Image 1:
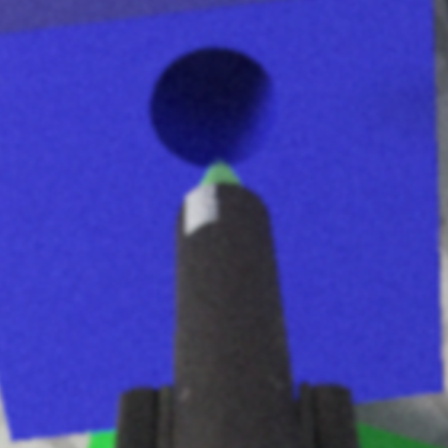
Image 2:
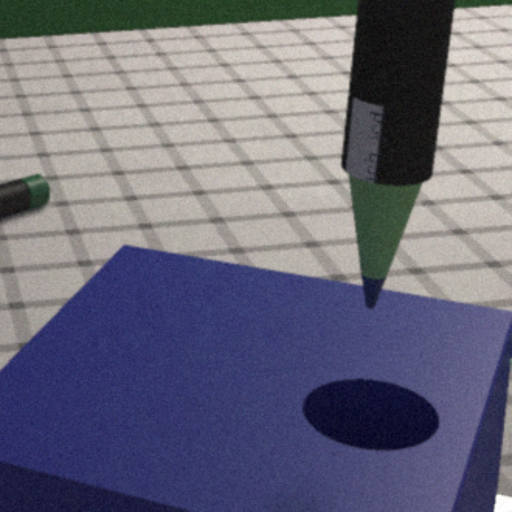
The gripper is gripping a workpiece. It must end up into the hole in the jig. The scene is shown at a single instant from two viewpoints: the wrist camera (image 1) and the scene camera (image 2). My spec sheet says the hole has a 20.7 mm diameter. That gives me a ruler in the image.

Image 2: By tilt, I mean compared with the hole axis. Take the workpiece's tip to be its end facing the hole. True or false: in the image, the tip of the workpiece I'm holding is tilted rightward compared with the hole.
False
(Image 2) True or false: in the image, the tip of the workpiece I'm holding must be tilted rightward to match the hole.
True
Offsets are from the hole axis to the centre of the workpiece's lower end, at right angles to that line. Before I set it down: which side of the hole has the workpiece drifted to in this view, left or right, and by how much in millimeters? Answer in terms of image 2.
Left, 1.0 millimeters
